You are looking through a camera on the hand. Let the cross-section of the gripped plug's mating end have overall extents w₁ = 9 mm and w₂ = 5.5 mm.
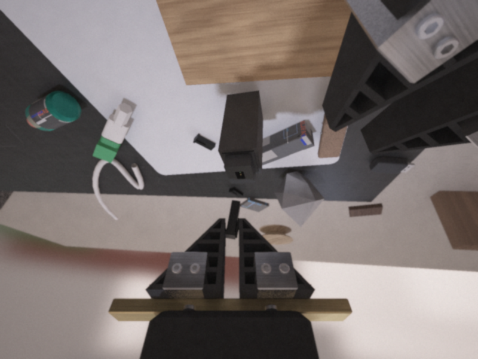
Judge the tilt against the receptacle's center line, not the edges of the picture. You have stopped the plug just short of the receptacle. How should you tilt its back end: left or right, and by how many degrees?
Right, 5°
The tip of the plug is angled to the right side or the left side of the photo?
It is angled to the right side.
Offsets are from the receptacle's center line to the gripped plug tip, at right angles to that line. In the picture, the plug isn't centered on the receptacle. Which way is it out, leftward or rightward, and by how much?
Leftward, 1.1 mm
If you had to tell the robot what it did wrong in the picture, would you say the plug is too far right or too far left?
I'd say it's too far left.
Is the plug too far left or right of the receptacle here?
left
